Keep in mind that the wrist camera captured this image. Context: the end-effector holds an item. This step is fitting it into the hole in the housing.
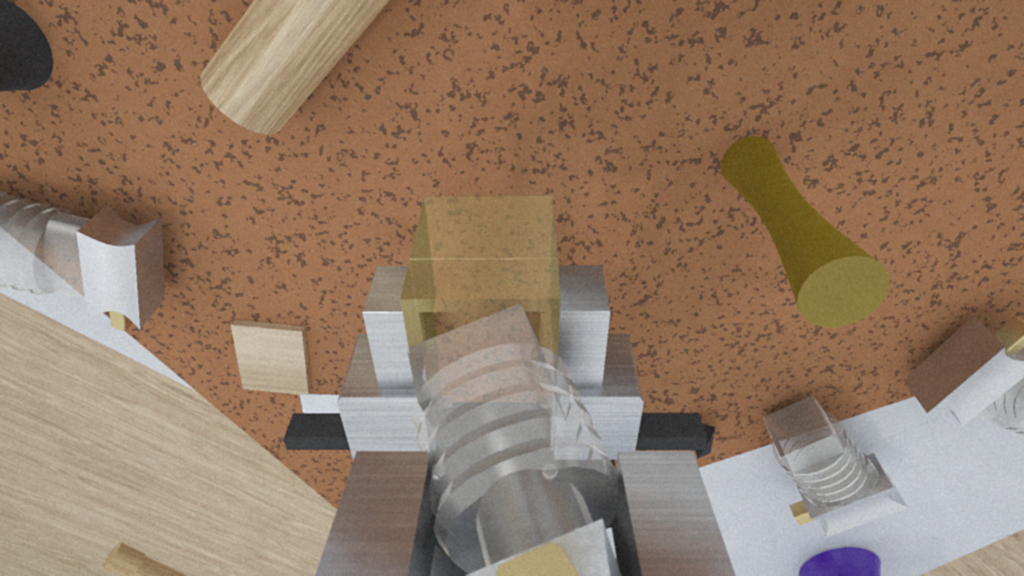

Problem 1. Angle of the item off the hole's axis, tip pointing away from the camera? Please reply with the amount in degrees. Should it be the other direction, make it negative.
2
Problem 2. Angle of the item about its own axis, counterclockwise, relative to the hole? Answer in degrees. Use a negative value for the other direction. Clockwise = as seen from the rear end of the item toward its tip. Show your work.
Across its tip, its midline runs from (429, 381) to (530, 341)
Matched to the hole, that would run from (426, 373) to (532, 350)
So it's rolled about 14° counterclockwise
=> 14
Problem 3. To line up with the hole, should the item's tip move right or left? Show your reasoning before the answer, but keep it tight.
Tip at (480, 361), hole at (483, 355)
Gap along the axis ≈ 4.7 mm
Pushed straight in, it lands at (481, 346)
Its miss has a component of 2.8 px left
Scale that way ≈ 4.33 px/mm
Offset = 2.8 / 4.33 = 0.6 mm
=> Right
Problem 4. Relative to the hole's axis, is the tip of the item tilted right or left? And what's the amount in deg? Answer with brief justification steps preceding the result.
Tip at (480, 361)
30 mm back along its center line: (517, 473)
If it were straight, that would be at (472, 479)
The difference has a component of 45.0 px right
At about 5.35 px/mm, that's 45.0 / 5.35 = 8.4 mm
Its rear end leans asin(8.4 / 30) = 16° that way, so its tip points left
=> Left, 16°
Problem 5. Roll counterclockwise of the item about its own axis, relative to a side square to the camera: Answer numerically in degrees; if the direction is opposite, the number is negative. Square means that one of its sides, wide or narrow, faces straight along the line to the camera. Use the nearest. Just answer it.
4
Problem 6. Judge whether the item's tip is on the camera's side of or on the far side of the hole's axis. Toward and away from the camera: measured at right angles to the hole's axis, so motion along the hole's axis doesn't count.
Camera's side
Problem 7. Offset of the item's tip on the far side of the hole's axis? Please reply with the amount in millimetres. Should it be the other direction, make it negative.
-2.8
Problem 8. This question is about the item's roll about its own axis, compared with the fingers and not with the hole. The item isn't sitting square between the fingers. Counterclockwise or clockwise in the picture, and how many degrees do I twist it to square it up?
Clockwise, 14°
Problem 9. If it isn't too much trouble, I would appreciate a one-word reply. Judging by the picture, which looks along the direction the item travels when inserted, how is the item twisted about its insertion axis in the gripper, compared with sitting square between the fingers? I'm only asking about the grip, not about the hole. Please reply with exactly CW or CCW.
CCW
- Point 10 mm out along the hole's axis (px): (481, 388)
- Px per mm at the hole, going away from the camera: 3.0
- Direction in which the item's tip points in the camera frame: [-0.27, -0.60, 0.75]
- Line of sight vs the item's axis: 47°
